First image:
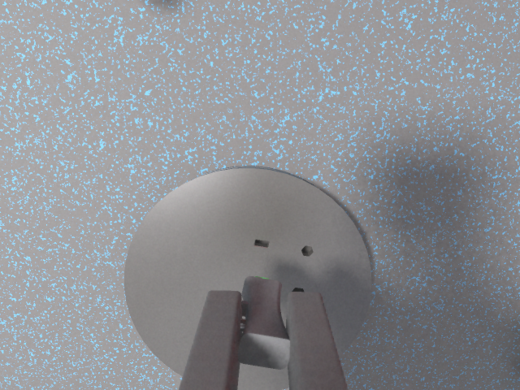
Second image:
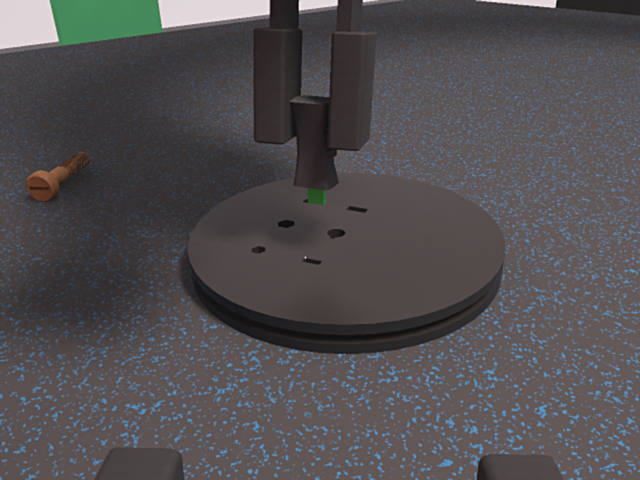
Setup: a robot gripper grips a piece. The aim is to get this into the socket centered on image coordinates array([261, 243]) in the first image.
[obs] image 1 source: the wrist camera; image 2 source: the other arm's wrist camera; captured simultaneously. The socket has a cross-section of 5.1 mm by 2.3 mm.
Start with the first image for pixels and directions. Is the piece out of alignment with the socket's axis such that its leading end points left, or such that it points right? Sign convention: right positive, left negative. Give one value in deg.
-1

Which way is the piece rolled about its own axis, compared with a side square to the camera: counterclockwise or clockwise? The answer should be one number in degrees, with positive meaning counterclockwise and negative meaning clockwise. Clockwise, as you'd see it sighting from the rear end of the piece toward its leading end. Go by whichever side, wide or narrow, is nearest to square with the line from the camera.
-15

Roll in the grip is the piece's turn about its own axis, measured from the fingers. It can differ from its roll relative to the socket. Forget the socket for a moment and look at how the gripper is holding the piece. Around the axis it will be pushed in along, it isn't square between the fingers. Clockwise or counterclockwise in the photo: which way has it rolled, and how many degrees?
clockwise, 12 degrees

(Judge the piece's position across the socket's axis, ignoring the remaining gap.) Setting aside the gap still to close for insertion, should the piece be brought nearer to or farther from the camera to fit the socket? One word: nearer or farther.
nearer

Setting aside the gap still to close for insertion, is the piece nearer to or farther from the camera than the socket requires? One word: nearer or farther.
farther

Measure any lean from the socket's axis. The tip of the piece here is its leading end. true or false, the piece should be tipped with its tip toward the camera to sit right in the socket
false

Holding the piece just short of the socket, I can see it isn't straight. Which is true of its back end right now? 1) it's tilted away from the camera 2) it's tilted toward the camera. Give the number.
1
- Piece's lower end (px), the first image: (261, 279)
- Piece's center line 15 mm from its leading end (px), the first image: (262, 311)
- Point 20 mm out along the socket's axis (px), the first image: (262, 270)
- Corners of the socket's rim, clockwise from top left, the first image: (255, 239), (269, 242), (268, 247), (254, 245)
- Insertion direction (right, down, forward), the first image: [0.00, -0.20, 0.98]
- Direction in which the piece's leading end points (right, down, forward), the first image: [-0.02, -0.23, 0.97]
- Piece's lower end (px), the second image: (316, 203)
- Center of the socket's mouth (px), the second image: (311, 260)
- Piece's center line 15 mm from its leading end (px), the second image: (314, 149)
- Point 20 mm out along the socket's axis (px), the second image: (309, 194)
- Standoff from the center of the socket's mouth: 14.8 mm
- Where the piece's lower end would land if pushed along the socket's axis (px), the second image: (318, 250)
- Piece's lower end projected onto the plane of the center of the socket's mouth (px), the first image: (261, 259)
